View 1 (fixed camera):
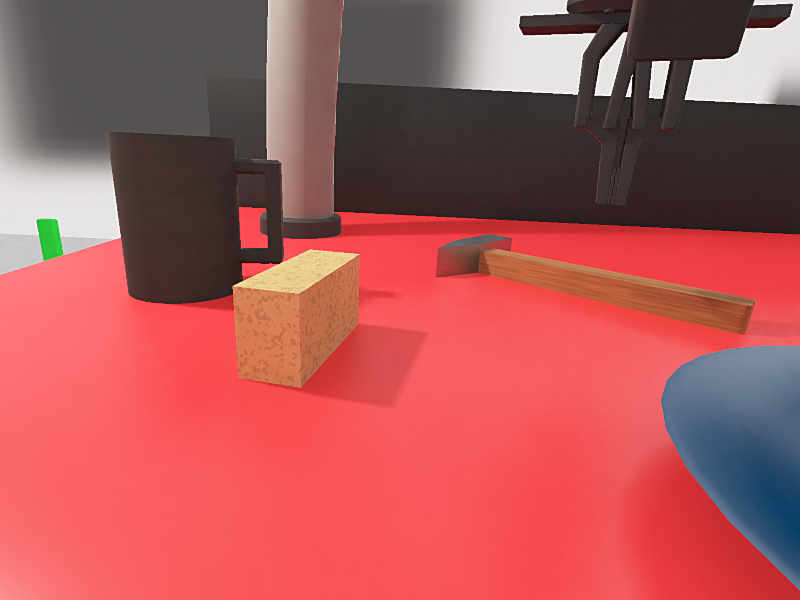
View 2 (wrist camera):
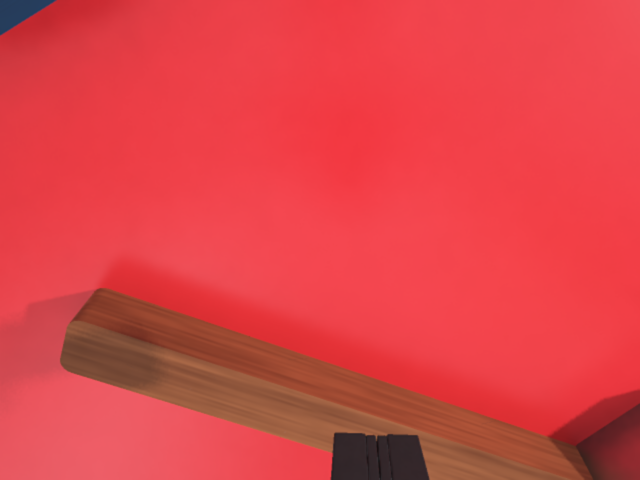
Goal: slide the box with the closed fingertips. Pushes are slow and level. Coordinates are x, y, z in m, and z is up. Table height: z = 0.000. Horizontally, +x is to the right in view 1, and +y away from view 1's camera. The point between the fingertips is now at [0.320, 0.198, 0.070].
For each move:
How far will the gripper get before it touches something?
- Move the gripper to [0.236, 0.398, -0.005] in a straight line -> About 0.142 m
